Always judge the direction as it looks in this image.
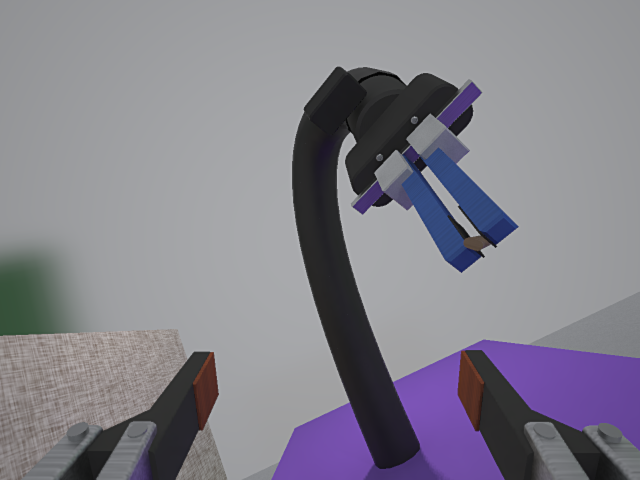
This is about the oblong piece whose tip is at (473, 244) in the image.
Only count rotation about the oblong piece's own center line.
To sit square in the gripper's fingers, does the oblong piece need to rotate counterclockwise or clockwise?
Clockwise
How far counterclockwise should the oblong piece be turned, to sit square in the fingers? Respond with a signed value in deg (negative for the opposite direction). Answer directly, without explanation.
-30
